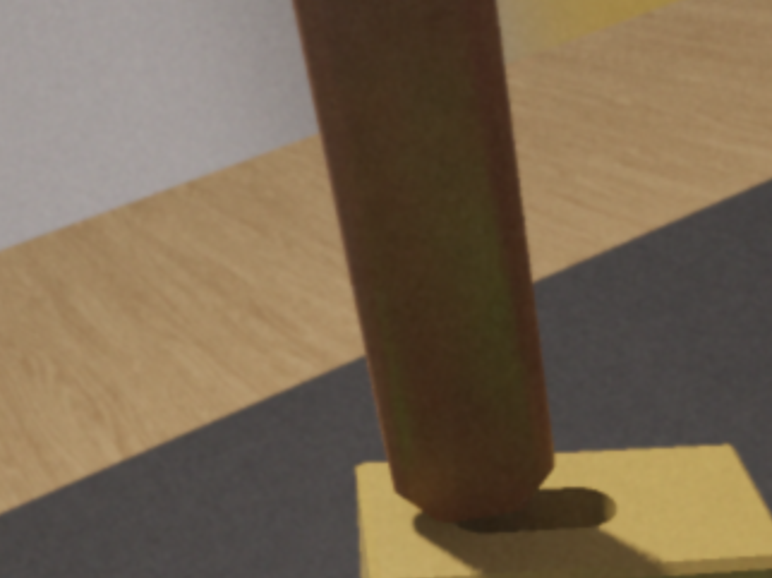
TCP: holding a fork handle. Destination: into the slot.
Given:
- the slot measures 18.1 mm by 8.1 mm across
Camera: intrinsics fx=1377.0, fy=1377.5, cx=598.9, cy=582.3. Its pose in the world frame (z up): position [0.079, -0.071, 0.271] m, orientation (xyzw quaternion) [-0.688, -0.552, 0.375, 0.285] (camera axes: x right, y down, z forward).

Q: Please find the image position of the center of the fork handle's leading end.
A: (480, 507)
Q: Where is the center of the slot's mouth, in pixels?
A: (532, 509)
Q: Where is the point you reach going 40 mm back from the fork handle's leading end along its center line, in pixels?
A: (415, 119)
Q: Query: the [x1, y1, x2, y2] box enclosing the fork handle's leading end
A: [432, 492, 527, 522]
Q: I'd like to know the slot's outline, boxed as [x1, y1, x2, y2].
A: [447, 487, 617, 533]
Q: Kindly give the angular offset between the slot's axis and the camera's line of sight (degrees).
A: 58 deg
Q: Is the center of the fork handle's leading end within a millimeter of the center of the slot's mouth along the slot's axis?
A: yes
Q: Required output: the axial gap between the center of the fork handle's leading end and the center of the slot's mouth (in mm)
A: 1 mm
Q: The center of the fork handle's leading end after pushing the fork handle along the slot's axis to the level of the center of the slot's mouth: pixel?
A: (480, 514)
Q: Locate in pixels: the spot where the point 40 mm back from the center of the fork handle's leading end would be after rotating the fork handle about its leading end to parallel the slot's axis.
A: (485, 118)
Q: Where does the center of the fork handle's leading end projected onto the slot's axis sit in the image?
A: (533, 502)
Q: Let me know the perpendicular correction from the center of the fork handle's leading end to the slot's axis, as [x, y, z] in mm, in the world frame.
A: [-0.8, 5.4, -1.4]
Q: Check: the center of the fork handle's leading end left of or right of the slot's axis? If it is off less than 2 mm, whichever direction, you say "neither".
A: left
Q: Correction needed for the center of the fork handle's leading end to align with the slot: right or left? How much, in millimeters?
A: right, 6 mm
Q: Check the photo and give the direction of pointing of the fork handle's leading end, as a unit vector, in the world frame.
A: [-0.03, -0.11, -0.99]
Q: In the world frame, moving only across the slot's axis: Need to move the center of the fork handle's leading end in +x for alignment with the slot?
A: no
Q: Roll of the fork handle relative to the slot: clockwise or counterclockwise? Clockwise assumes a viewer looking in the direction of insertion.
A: clockwise
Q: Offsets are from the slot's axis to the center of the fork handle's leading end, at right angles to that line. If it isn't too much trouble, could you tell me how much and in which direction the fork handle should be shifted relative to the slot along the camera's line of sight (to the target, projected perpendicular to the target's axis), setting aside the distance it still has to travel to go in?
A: 1 mm away from the camera
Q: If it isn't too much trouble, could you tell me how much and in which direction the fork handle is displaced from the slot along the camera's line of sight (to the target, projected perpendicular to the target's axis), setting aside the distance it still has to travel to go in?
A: 1 mm toward the camera
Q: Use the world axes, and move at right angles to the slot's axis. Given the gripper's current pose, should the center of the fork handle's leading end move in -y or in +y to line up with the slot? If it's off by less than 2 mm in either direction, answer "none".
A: +y
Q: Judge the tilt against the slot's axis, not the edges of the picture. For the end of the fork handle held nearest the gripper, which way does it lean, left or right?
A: left
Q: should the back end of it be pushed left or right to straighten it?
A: right
